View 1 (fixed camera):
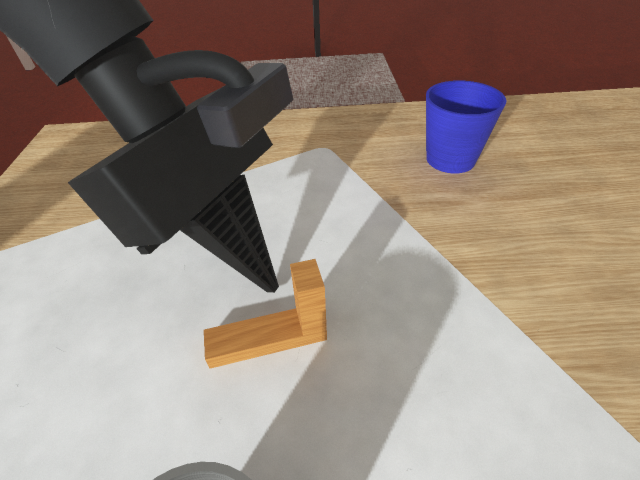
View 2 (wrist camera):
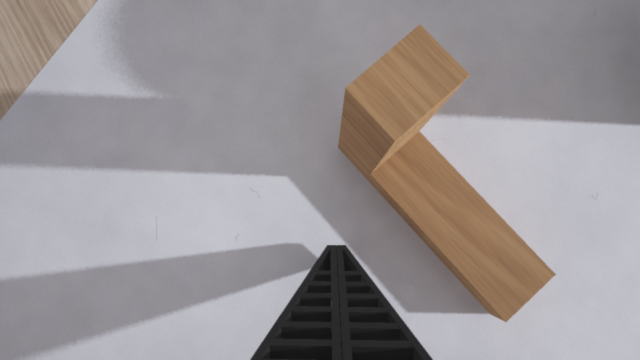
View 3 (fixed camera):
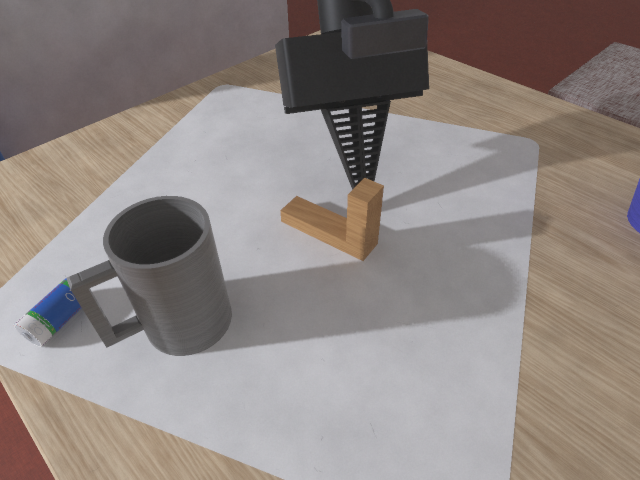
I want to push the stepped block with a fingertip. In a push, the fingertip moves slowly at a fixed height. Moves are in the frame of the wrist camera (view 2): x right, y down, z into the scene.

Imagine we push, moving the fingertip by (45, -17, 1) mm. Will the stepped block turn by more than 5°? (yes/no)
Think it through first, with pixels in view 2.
The push goes from (336, 255) to (445, 213).
In view 2, it goes mostly right.
The center of mass is at (420, 171). Projected to the push's height, it's at (410, 178).
The push's line passes below the center of mass.
Pushing right, below the center of mass, turns it counterclockwise.
Answer: yes
